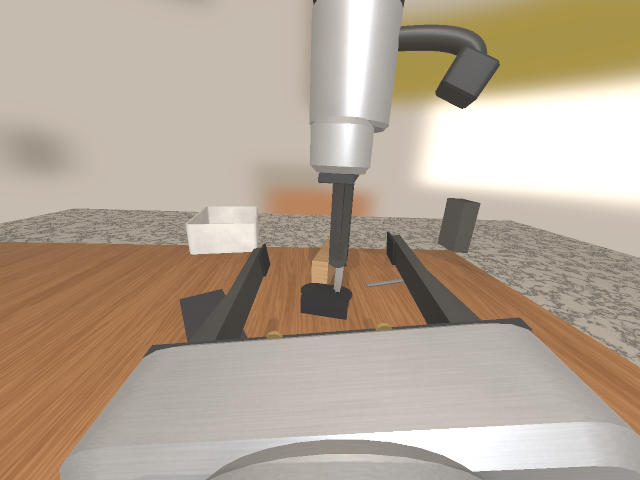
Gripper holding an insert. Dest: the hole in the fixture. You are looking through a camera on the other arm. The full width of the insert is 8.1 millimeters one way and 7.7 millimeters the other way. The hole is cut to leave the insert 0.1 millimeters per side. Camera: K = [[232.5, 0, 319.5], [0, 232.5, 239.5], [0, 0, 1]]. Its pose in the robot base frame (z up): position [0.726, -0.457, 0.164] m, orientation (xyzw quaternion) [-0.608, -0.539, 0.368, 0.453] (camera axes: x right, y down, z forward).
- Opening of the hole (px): [337, 291]
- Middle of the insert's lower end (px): [337, 289]
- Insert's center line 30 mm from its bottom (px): [339, 273]
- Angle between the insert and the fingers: 25°
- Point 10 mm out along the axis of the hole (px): [337, 284]
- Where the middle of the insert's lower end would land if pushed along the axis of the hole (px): [337, 291]
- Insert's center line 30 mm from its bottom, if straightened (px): [339, 265]
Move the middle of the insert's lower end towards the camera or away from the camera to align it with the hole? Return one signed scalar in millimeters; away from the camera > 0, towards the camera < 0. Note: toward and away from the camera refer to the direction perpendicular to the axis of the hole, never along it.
0.0
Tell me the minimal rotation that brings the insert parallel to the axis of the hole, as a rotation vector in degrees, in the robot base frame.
[-5, -24, 0]
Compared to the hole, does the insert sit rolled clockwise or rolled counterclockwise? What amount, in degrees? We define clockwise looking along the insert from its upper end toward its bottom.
Can't tell exactly from this view: probably between 71° clockwise and 8° clockwise. A closer look or another angle would help.
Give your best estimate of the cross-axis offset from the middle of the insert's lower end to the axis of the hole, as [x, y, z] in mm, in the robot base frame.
[0.0, 0.1, 0.0]
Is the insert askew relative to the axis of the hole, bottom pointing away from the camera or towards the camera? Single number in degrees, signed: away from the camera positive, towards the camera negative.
24
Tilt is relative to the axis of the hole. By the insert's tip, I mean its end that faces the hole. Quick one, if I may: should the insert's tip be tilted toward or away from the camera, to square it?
Toward
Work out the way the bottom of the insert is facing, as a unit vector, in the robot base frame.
[-0.41, 0.08, -0.91]
